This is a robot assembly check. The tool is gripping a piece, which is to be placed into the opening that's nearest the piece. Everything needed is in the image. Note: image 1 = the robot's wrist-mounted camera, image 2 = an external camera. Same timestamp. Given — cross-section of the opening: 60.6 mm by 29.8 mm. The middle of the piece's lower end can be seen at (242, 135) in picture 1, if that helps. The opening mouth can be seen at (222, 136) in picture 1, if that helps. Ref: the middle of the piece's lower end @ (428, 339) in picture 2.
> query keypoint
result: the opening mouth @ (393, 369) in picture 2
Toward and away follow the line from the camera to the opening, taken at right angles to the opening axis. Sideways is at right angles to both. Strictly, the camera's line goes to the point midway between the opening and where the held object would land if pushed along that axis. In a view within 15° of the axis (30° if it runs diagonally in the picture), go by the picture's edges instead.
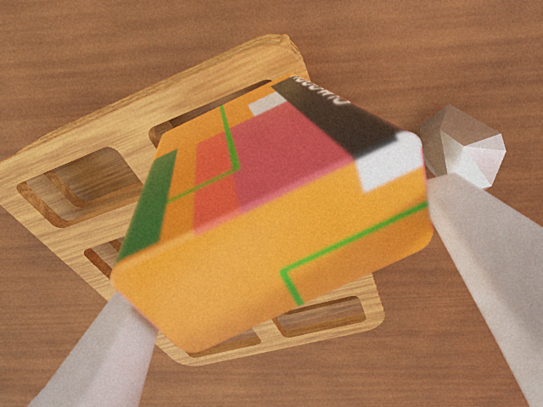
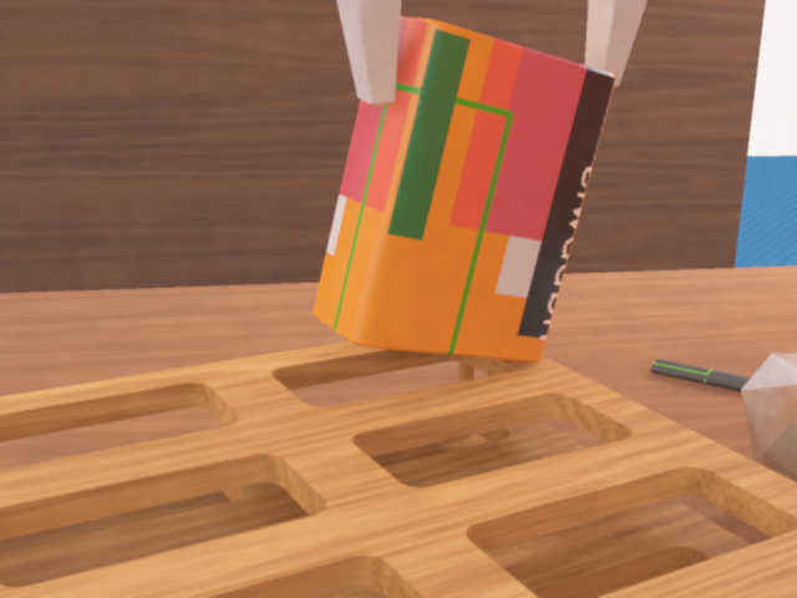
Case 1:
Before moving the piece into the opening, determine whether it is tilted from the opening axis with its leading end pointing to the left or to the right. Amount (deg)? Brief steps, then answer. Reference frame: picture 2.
Leading end at (428, 339)
50 mm back along its center line: (473, 154)
If it were straight, that would be at (433, 151)
The difference has a component of 40.8 px to the right
At about 3.93 px/mm, that's 40.8 / 3.93 = 10.4 mm
Its back end leans asin(10.4 / 50) = 12° that way, so its leading end points to the left
So: Left, 12°
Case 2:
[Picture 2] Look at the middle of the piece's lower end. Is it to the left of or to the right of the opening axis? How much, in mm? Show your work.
Leading end at (428, 339), opening at (393, 369)
Gap along the axis ≈ 7.0 mm
Pushed straight in, it lands at (427, 364)
Its miss has a component of 33.4 px to the right
Scale that way ≈ 3.76 px/mm
Offset = 33.4 / 3.76 = 8.9 mm
So: Right, 8.9 mm
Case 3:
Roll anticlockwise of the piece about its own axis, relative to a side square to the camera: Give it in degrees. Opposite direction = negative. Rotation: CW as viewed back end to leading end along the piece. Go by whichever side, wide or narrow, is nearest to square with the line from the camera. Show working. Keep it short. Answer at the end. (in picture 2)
Across its leading end, its midline runs from (333, 330) to (512, 348)
Square to the camera, that would run from (323, 313) to (533, 365)
So it's rolled about 35° anticlockwise
So: 35
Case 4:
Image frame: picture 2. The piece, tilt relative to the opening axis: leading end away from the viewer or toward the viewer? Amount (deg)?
Toward, 6°
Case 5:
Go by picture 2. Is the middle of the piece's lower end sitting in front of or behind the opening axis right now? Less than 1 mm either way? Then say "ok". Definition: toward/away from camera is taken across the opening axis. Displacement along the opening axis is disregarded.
Behind
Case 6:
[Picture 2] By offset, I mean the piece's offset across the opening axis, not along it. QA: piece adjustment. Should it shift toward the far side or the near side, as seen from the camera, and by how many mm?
Near side, 4.8 mm
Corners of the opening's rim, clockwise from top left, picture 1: (143, 130), (274, 75), (299, 142), (181, 185)
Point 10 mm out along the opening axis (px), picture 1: (218, 146)
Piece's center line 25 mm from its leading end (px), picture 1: (250, 157)
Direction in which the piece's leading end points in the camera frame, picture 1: [-0.21, -0.49, 0.85]
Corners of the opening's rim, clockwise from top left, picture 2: (265, 370), (460, 337), (520, 369), (312, 409)
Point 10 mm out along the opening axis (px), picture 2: (394, 333)
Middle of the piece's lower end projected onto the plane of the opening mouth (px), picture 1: (243, 129)
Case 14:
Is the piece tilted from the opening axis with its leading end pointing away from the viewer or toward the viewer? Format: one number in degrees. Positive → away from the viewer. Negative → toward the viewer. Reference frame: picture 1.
9
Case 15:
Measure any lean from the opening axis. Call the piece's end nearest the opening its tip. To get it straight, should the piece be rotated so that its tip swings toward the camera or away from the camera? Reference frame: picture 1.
Toward the camera
